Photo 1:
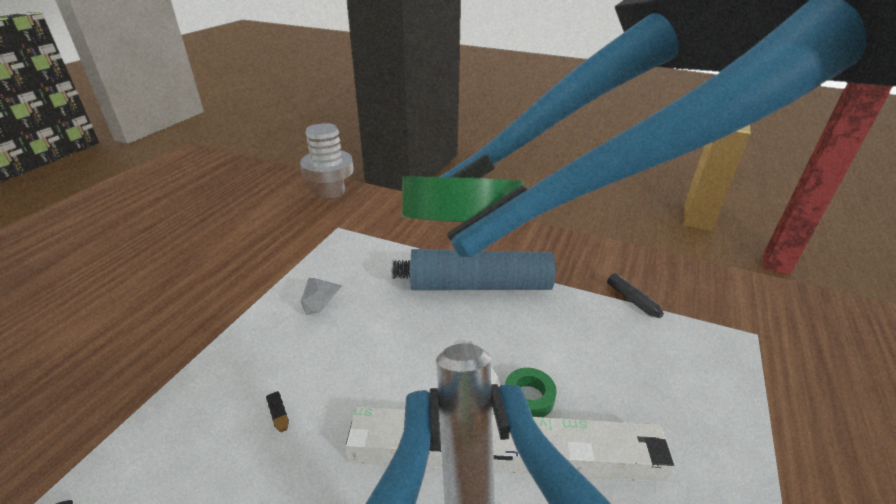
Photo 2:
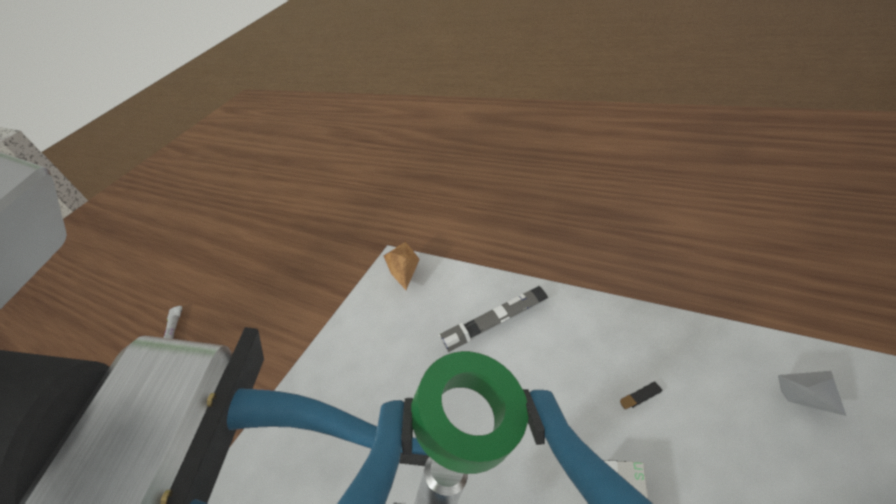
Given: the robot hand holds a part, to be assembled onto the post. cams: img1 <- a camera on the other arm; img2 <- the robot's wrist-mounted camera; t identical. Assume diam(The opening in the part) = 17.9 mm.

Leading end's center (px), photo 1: (461, 217)
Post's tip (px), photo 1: (463, 351)
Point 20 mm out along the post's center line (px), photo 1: (460, 283)
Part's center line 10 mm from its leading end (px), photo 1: (463, 178)
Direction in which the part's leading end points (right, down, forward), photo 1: [-0.03, 0.99, 0.14]
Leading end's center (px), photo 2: (464, 417)
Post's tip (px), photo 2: (447, 469)
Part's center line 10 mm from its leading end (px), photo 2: (474, 402)
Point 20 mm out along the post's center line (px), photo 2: (456, 442)
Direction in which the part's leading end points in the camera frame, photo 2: [-0.24, 0.65, 0.72]
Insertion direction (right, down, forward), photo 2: [-0.15, 0.72, 0.67]
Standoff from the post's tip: 38.3 mm
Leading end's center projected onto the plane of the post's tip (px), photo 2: (444, 472)
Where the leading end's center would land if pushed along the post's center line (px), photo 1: (467, 353)
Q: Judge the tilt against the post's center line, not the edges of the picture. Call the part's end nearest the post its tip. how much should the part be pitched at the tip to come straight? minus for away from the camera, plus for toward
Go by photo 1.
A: -6°
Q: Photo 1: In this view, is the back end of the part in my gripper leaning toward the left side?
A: No
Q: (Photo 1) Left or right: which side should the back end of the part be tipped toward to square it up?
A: Left
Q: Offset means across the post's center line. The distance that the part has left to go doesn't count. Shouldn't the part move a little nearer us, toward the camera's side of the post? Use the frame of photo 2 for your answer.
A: No
